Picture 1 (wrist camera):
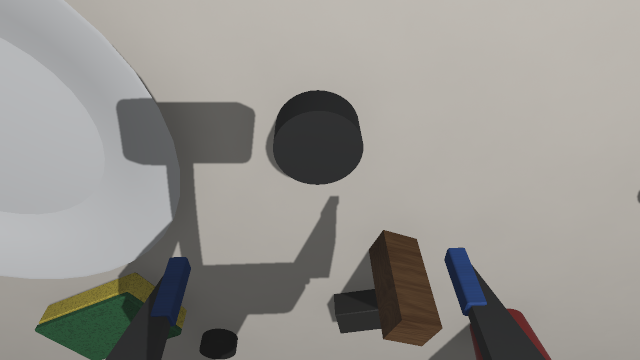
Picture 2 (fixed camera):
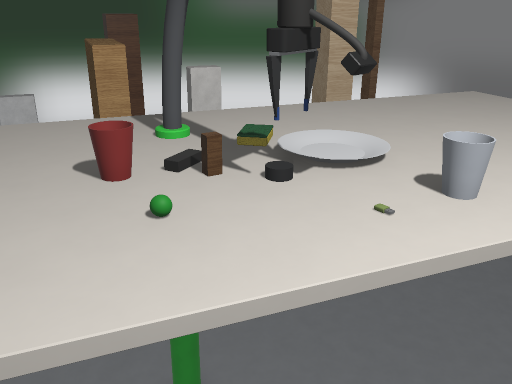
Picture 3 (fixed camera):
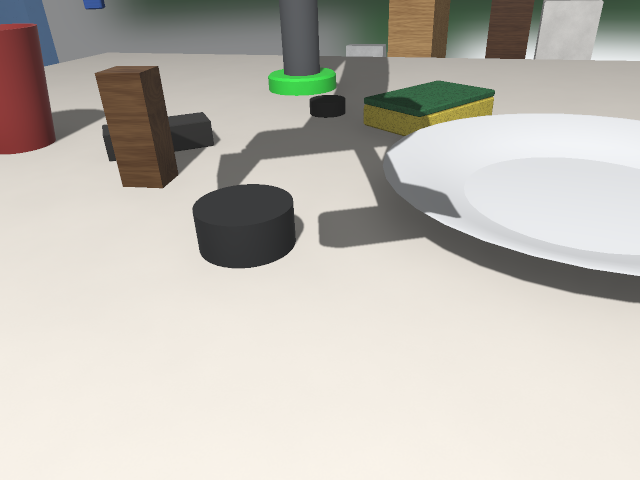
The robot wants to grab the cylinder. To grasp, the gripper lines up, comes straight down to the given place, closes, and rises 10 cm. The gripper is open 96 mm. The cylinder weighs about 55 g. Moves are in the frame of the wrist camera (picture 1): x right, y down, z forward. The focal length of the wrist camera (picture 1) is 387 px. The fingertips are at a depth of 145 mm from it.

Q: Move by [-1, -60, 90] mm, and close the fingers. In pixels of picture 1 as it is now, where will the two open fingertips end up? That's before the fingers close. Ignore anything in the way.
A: [238, 131] and [395, 126]

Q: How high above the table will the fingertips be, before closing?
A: 19 mm

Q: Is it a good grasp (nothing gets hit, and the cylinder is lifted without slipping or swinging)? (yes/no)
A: yes
